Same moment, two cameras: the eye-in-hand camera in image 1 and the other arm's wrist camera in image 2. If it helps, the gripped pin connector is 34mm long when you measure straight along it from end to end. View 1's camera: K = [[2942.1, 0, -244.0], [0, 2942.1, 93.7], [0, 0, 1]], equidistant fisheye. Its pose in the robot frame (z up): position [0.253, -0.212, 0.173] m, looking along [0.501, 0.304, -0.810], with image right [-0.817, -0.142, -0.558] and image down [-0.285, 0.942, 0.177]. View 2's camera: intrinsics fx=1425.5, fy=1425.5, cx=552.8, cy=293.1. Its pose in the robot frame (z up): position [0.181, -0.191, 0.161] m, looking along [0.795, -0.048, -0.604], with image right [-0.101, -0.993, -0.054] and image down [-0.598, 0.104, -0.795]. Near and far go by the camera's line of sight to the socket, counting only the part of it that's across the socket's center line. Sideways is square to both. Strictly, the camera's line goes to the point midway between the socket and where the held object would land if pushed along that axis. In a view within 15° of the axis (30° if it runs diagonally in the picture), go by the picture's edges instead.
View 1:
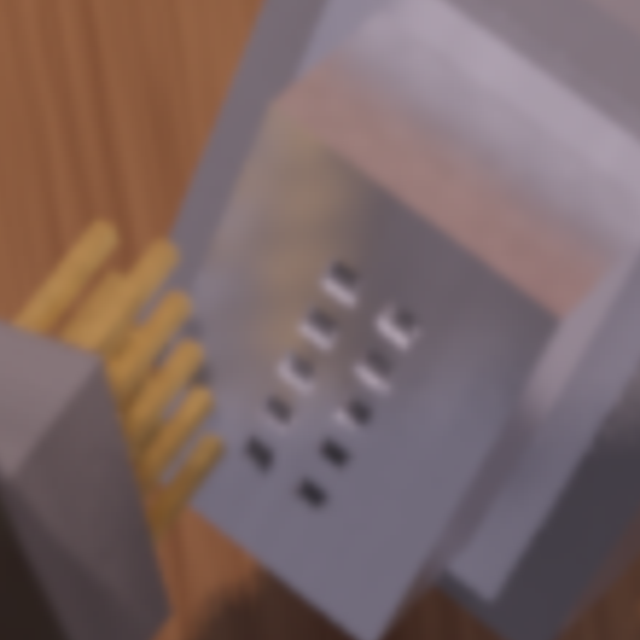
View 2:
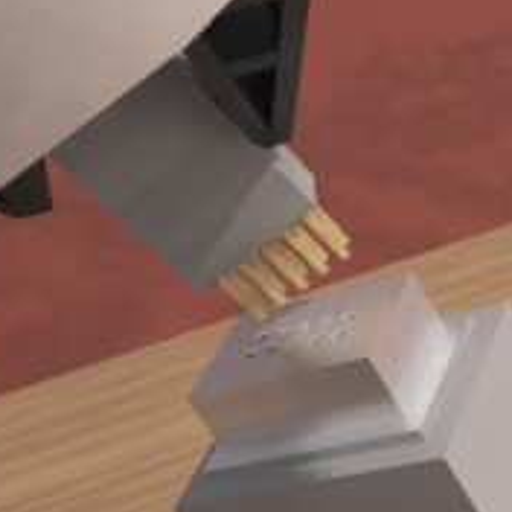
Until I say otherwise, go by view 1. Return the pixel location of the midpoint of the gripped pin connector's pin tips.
(163, 339)
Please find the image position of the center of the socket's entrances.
(325, 392)
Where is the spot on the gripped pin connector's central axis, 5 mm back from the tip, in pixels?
(89, 436)
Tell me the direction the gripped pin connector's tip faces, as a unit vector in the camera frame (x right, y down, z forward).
[0.59, -0.64, 0.50]
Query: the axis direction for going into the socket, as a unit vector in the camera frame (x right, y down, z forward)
[0.67, -0.46, 0.59]
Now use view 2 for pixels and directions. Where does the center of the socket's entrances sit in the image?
(299, 334)
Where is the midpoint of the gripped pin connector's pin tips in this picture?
(304, 280)
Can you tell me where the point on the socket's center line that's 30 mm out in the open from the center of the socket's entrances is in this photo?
(116, 55)
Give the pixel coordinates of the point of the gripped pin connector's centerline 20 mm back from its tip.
(151, 131)
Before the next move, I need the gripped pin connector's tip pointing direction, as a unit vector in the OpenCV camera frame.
[0.58, 0.64, 0.50]
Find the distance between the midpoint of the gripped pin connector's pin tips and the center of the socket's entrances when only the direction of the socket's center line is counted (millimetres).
2 mm
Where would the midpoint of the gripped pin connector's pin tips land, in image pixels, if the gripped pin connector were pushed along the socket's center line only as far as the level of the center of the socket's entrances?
(316, 298)
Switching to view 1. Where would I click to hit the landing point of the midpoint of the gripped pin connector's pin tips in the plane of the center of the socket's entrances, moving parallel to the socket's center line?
(199, 306)
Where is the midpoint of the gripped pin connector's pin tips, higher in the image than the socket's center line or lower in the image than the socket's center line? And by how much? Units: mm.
Higher, 5 mm
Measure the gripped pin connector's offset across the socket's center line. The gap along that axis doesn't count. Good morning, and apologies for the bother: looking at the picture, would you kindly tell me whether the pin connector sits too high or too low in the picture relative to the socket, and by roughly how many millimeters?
Too high, by 5 mm
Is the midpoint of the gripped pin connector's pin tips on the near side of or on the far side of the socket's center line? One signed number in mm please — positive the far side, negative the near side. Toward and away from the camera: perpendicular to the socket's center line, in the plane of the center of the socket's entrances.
+2
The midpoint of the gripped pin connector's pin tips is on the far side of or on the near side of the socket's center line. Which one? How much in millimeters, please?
Far side, 2 mm
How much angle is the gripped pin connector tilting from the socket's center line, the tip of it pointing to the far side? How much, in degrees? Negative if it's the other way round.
-8
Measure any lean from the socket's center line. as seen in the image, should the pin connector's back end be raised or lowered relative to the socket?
it should be raised.
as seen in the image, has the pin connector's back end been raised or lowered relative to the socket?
it's been lowered.
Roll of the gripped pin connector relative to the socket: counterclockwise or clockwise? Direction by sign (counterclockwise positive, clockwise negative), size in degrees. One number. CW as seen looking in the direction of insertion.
+23
